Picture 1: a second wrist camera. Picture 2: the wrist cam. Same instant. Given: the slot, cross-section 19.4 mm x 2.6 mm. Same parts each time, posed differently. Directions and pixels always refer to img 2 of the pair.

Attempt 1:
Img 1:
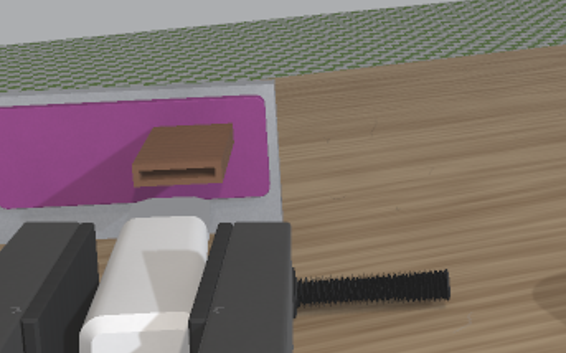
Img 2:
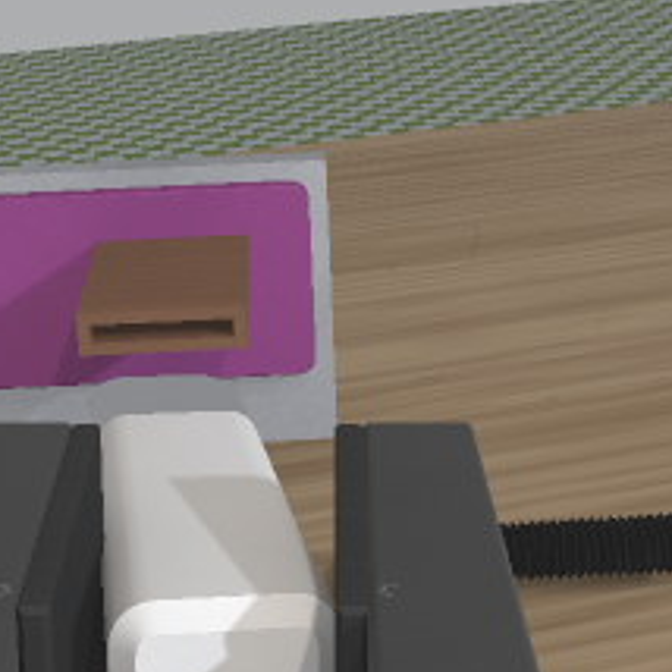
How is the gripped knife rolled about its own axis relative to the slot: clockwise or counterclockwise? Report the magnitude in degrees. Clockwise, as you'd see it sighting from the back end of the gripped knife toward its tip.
Clockwise, 2 degrees
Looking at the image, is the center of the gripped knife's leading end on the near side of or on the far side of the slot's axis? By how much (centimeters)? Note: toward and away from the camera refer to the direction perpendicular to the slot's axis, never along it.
Far side, 0.35 cm
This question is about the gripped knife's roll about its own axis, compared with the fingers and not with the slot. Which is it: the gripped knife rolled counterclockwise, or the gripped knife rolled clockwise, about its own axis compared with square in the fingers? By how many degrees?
Counterclockwise, 1 degree
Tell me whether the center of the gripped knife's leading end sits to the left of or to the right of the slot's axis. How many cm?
Right, 0.06 cm
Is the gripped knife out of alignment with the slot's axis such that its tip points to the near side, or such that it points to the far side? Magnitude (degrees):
Far side, 10 degrees
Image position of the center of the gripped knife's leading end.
(158, 379)
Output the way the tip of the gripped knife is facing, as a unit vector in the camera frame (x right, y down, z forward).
[-0.13, -0.09, 0.99]
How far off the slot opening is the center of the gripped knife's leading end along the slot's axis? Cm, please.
0.91 cm

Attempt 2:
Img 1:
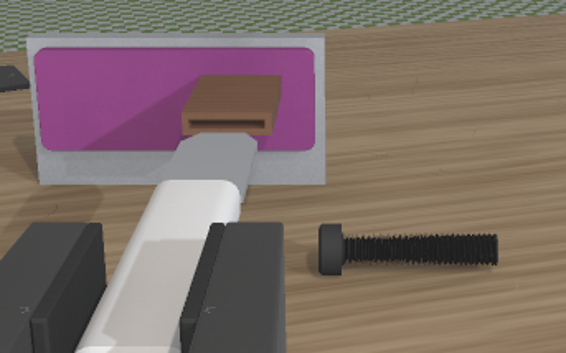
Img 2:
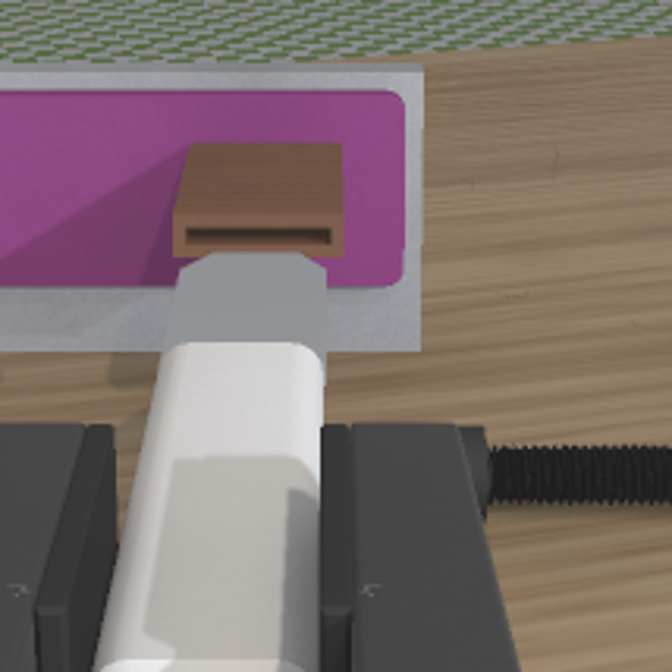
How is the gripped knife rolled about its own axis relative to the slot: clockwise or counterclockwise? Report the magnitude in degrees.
0 degrees
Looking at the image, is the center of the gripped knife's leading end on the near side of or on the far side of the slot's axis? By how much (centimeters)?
0.00 cm
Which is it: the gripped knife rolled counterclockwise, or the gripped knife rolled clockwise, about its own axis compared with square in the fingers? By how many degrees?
0 degrees
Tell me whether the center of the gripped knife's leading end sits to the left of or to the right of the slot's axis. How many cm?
0.00 cm
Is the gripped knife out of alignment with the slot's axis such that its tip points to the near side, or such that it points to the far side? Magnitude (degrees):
0 degrees
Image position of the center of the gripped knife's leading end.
(256, 255)
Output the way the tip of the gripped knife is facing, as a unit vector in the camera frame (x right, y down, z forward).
[0.00, -0.29, 0.96]
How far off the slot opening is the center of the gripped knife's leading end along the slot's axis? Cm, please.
0.77 cm

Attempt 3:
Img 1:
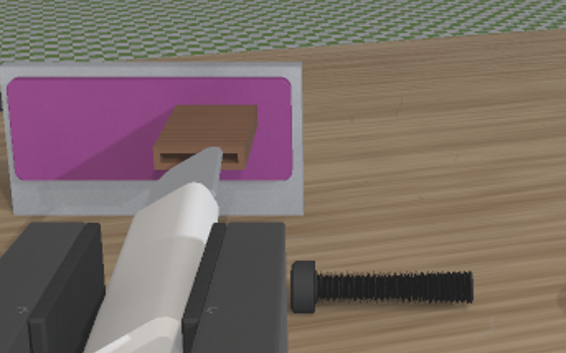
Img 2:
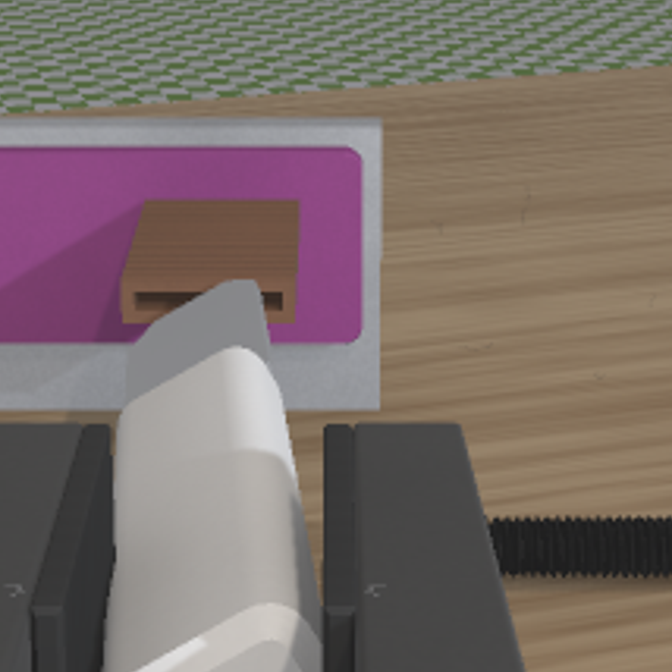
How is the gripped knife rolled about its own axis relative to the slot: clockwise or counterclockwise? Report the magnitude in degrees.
Counterclockwise, 29 degrees
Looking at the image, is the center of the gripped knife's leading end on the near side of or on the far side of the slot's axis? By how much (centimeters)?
Near side, 0.03 cm
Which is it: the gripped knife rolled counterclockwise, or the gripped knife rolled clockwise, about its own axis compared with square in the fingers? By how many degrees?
Counterclockwise, 29 degrees
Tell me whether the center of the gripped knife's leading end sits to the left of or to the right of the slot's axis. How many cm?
Left, 0.19 cm
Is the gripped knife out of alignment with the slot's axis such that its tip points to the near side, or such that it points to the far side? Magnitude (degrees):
Far side, 5 degrees
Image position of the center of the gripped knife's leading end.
(192, 303)
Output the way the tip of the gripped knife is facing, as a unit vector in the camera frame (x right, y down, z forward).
[-0.09, -0.21, 0.97]
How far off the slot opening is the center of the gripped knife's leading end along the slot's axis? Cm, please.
0.22 cm

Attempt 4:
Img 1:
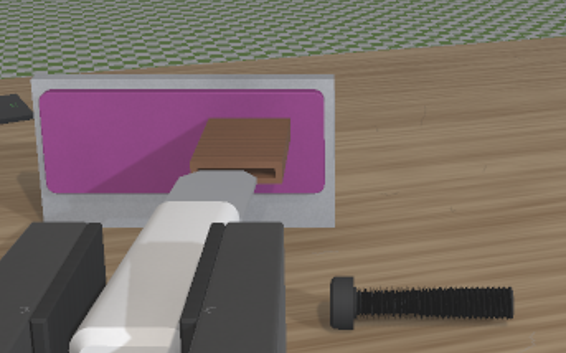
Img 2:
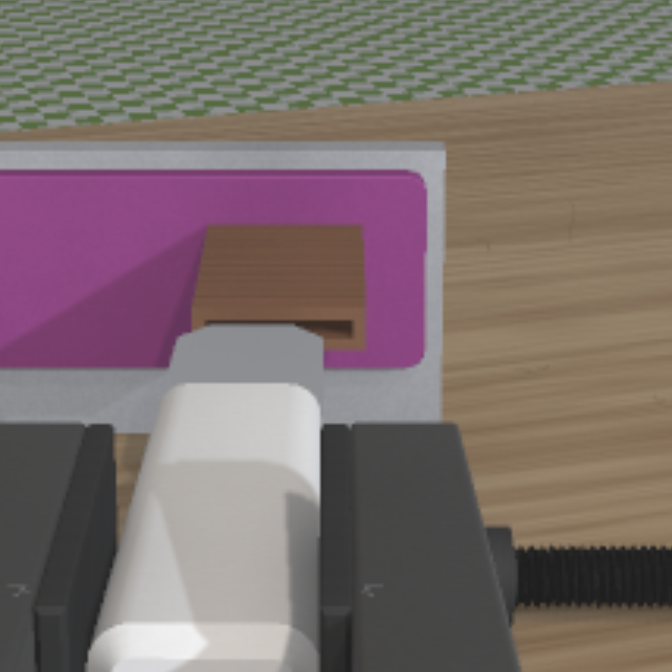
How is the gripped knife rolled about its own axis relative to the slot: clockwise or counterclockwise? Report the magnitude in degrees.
0 degrees
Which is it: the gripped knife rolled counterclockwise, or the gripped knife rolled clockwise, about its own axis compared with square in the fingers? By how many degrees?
0 degrees
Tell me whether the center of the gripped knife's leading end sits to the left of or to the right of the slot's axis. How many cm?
Left, 0.35 cm
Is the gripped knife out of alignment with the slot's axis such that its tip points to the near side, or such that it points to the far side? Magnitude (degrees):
Far side, 7 degrees
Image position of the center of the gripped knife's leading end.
(252, 327)
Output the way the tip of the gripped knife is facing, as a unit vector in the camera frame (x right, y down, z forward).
[-0.01, -0.17, 0.98]
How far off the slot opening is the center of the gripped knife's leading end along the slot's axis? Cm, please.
0.02 cm

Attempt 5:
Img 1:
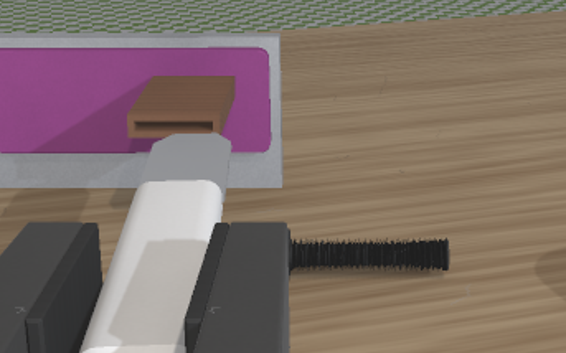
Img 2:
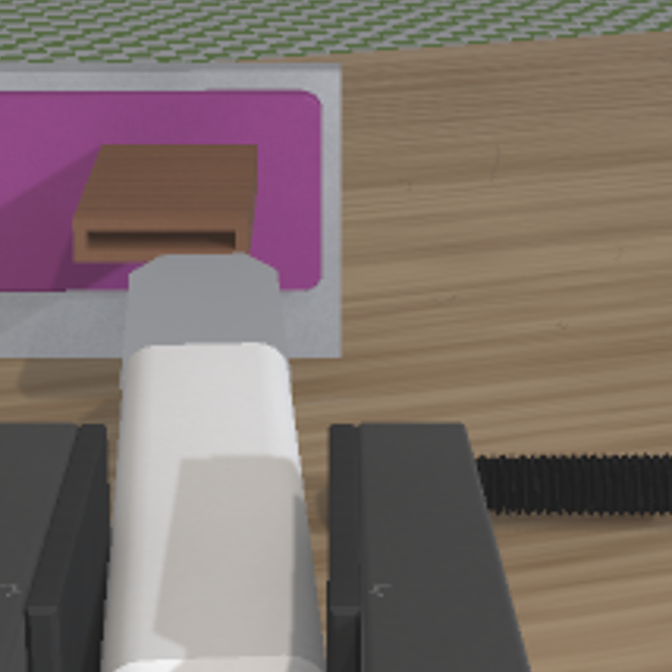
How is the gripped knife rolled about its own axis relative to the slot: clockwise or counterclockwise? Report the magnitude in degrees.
0 degrees
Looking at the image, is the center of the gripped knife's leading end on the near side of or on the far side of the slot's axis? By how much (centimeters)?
Far side, 0.04 cm
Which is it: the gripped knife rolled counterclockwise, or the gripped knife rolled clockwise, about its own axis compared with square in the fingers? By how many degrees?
0 degrees
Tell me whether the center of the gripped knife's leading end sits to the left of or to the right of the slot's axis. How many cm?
Right, 0.58 cm
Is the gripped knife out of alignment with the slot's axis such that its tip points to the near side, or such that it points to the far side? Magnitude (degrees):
Far side, 1 degree
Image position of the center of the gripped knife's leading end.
(202, 257)
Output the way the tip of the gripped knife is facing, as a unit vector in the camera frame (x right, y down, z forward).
[-0.07, -0.28, 0.96]
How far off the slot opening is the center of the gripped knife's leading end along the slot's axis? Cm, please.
0.18 cm
